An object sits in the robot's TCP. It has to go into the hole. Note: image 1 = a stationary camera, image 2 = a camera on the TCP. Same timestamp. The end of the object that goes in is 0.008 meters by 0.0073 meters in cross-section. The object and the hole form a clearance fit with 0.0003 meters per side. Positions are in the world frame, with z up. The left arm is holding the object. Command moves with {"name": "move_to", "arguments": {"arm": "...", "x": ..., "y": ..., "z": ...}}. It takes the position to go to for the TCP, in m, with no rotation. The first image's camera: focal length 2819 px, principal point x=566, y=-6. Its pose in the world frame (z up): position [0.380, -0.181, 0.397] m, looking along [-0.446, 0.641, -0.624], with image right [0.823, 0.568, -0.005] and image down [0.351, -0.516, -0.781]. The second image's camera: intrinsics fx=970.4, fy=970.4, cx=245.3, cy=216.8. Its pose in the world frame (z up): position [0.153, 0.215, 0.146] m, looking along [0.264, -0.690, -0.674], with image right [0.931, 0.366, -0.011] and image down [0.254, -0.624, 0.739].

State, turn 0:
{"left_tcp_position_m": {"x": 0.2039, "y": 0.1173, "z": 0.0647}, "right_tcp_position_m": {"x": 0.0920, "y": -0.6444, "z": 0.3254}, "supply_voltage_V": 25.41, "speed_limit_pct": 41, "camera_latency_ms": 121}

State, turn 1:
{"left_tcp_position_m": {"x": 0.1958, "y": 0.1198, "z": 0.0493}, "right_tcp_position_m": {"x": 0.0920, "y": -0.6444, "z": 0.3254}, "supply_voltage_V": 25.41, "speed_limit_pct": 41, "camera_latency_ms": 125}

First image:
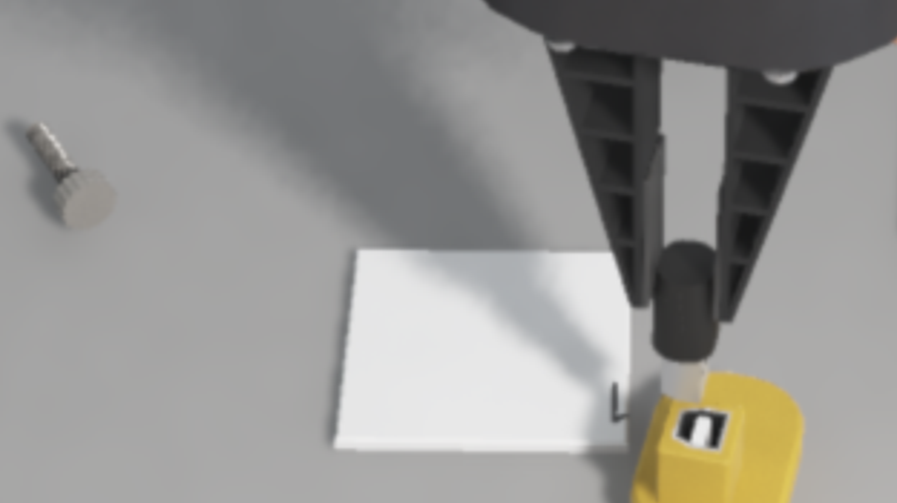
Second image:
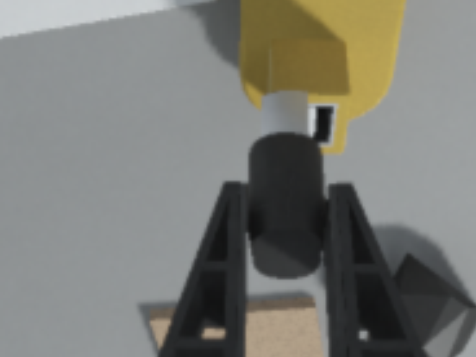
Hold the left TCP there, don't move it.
{"name": "move_to", "arguments": {"arm": "left", "x": 0.1958, "y": 0.1198, "z": 0.0493}}

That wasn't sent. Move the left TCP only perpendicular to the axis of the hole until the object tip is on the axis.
{"name": "move_to", "arguments": {"arm": "left", "x": 0.2022, "y": 0.1154, "z": 0.0493}}

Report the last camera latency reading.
125 ms
